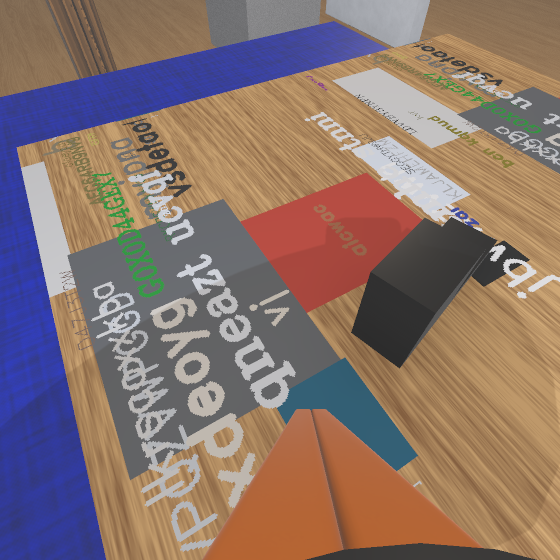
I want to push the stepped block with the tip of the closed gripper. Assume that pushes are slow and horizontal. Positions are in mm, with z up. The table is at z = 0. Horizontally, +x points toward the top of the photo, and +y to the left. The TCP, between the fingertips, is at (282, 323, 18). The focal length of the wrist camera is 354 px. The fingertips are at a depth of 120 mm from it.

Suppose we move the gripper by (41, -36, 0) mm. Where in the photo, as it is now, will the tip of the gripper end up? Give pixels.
(394, 314)

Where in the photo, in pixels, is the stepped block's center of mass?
(422, 285)

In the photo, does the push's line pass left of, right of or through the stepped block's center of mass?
Through it

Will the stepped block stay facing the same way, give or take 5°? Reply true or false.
true

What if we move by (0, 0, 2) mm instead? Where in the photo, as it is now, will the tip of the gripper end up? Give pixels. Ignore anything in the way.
(311, 413)

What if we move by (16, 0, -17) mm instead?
(306, 387)

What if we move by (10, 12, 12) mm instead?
(274, 374)

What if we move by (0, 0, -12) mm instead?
(308, 426)
